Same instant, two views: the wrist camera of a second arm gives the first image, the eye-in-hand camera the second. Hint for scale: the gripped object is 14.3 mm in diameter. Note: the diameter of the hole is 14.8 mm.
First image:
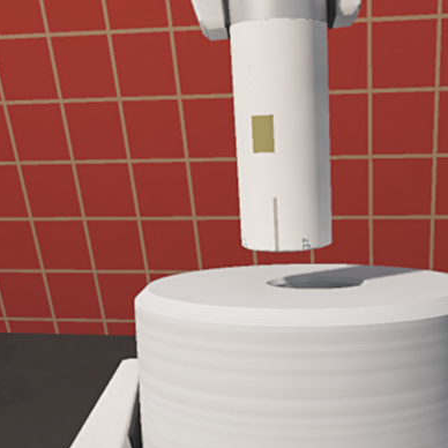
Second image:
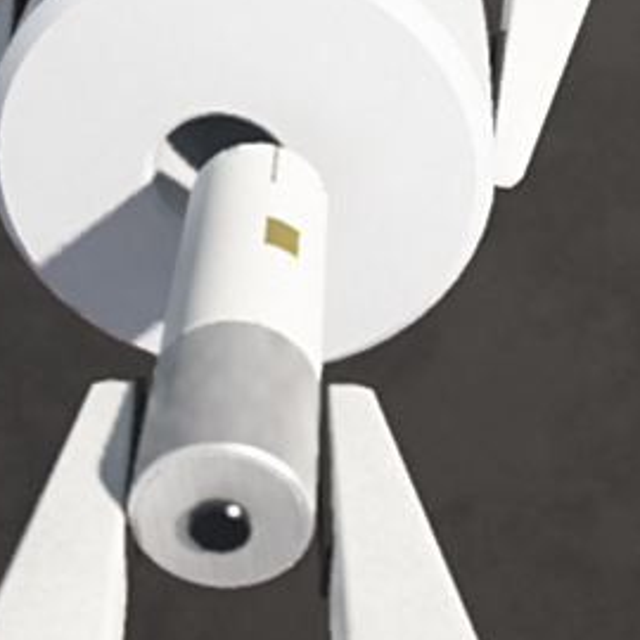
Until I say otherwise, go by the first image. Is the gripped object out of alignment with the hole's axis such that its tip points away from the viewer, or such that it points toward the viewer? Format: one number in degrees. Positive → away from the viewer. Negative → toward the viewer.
4
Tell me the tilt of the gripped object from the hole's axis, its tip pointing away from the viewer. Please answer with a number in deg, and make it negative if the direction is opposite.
4
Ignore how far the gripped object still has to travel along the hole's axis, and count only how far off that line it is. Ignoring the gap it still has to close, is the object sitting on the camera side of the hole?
Yes
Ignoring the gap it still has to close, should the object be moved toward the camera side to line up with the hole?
No
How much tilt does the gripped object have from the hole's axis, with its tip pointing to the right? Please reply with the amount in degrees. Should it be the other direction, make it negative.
1
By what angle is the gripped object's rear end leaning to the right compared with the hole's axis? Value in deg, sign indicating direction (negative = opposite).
-1
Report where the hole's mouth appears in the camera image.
(316, 282)
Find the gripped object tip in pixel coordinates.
(287, 244)
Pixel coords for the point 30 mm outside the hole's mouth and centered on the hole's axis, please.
(315, 90)
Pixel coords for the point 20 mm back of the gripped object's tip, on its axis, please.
(282, 114)
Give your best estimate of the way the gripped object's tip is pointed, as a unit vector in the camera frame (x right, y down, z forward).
[0.04, 0.96, 0.27]
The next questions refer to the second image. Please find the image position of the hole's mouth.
(219, 179)
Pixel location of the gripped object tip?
(258, 204)
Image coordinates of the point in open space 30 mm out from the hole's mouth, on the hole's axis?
(183, 350)
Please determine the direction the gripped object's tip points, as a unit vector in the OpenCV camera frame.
[0.09, -0.55, 0.83]
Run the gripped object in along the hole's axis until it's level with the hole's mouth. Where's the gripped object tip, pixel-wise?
(263, 172)
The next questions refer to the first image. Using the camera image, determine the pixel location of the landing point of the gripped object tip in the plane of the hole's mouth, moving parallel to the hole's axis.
(287, 283)
